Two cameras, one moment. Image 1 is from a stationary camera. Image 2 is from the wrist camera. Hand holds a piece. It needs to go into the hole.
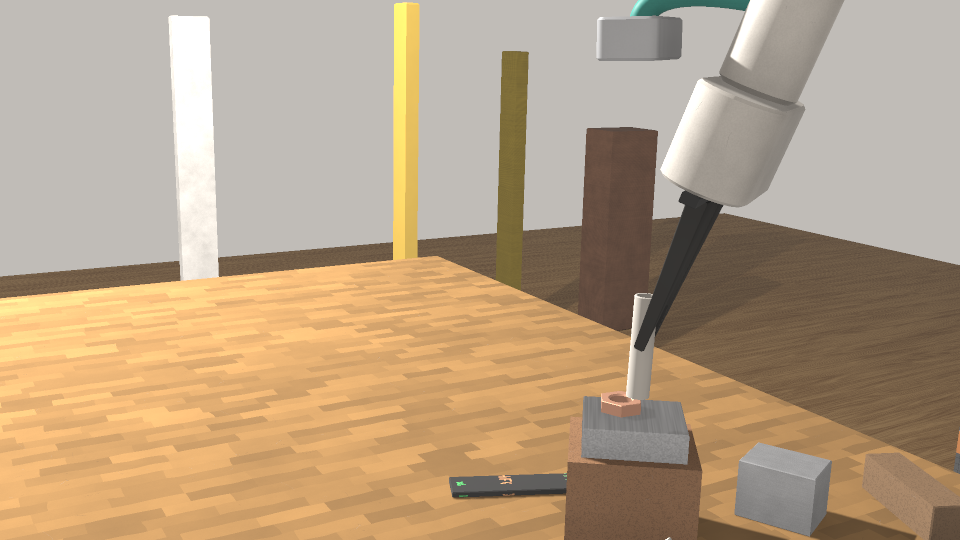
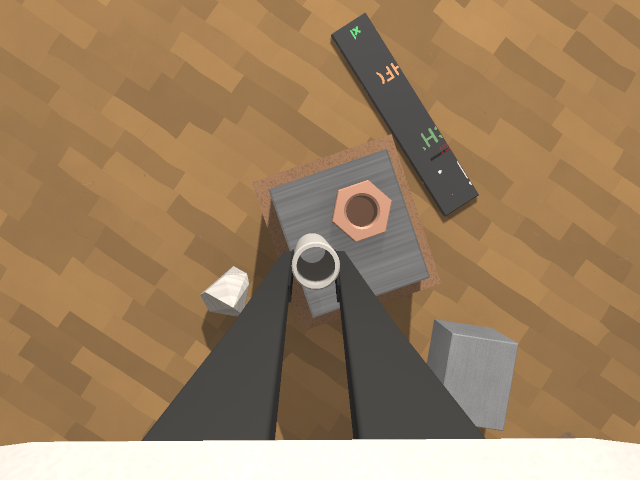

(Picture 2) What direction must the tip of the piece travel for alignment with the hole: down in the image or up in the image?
up

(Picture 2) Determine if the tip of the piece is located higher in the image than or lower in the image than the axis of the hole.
lower

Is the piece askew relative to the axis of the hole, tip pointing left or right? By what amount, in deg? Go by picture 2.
left, 1 deg

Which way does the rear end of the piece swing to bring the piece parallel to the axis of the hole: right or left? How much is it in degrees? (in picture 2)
left, 1 deg
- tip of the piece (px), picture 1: (637, 395)
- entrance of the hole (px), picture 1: (621, 398)
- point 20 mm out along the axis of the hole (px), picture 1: (622, 367)
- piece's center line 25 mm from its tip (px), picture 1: (641, 355)
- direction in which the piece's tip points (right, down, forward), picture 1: [-0.05, 0.98, 0.21]
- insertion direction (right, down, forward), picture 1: [-0.02, 0.98, 0.22]
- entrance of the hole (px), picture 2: (362, 211)
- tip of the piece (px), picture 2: (312, 249)
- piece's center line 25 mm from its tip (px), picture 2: (313, 254)
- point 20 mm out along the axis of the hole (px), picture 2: (367, 209)
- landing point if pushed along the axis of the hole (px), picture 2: (312, 248)
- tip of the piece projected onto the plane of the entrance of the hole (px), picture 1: (636, 414)
